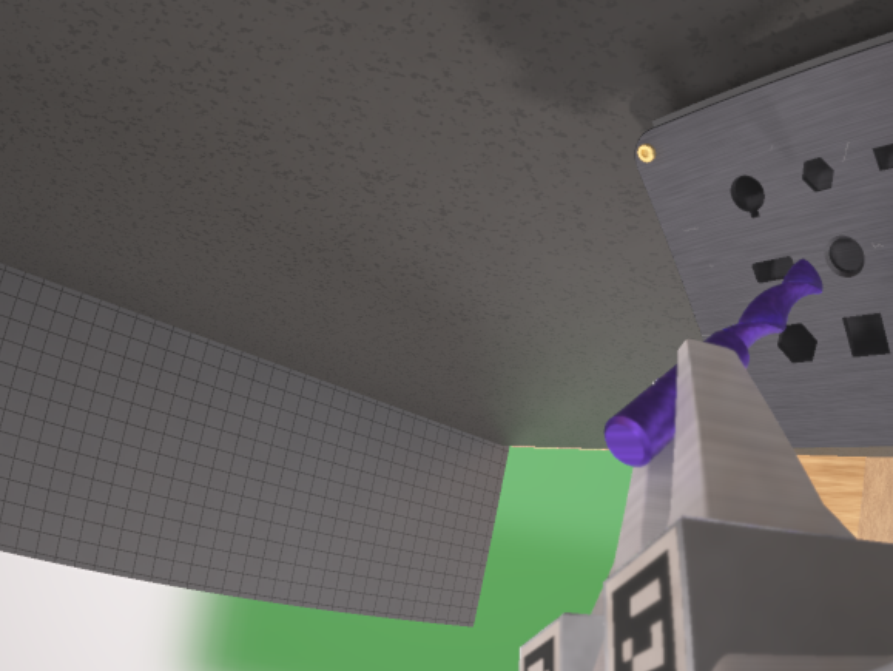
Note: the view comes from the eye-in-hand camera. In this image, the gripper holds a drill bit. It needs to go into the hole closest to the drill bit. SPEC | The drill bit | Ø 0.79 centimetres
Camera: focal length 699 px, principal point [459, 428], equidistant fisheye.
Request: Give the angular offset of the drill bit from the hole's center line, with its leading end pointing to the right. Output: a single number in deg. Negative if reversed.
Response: 0
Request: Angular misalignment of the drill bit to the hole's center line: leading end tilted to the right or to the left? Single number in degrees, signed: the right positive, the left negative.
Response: 0
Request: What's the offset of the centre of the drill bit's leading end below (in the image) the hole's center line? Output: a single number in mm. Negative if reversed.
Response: -4
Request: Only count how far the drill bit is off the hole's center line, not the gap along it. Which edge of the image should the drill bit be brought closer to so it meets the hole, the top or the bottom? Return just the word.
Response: bottom
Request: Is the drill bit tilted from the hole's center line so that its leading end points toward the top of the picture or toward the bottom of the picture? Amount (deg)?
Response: up, 1°
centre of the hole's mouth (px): [844, 256]
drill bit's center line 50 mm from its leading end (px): [689, 387]
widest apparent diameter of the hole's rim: 37 px
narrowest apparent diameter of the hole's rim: 31 px
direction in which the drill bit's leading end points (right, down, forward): [0.71, -0.49, 0.50]
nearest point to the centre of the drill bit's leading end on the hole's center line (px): [808, 291]
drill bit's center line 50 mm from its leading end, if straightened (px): [690, 384]
